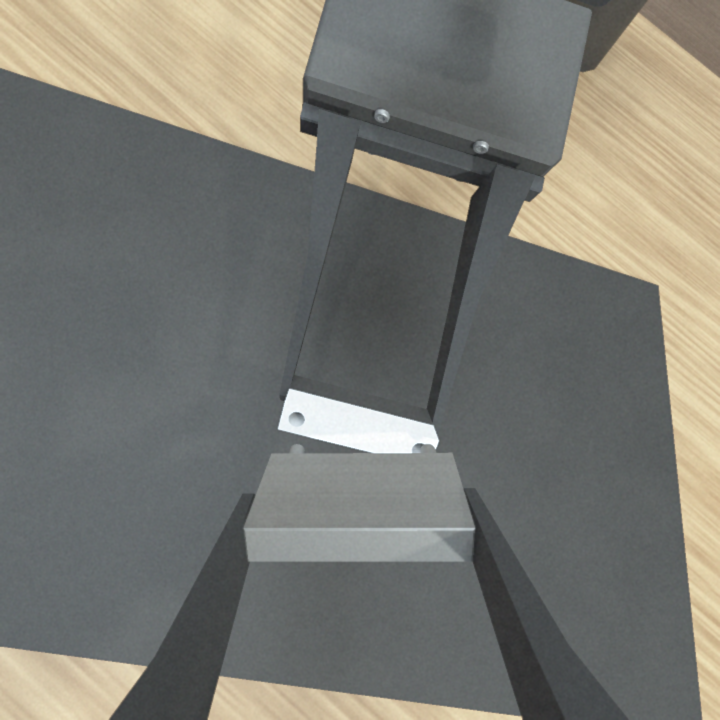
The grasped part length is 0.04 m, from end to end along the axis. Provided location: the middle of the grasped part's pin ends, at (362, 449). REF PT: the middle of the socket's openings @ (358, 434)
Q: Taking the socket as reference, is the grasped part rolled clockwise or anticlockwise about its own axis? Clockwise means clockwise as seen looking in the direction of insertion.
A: Anticlockwise
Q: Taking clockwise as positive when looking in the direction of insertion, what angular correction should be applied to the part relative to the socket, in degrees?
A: 17°
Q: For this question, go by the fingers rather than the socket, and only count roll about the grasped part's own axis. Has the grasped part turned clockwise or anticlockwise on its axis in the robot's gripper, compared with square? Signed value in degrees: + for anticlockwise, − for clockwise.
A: 0
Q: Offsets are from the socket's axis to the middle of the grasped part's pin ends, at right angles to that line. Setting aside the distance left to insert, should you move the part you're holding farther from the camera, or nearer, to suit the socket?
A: Nearer
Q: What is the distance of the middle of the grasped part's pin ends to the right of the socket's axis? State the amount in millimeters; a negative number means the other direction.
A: 0.9
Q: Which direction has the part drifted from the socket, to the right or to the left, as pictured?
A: It has drifted to the right.
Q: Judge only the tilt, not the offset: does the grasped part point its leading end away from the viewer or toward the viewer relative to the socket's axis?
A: Toward
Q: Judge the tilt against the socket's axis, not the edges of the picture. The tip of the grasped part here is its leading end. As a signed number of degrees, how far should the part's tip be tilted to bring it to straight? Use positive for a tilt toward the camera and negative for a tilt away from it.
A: -2°
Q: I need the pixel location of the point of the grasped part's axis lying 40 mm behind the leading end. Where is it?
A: (358, 544)
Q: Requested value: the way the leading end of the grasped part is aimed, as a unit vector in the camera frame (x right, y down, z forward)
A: [0.02, -0.33, 0.94]
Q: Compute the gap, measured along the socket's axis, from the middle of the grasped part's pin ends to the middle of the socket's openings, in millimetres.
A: 3.6 mm
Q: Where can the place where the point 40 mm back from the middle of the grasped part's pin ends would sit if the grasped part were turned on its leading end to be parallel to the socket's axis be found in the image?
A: (365, 539)
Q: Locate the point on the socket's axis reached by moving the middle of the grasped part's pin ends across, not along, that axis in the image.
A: (359, 440)
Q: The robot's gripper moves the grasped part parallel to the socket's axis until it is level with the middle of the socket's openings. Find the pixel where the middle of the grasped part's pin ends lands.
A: (362, 443)
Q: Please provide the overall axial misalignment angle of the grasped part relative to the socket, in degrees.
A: 3 degrees
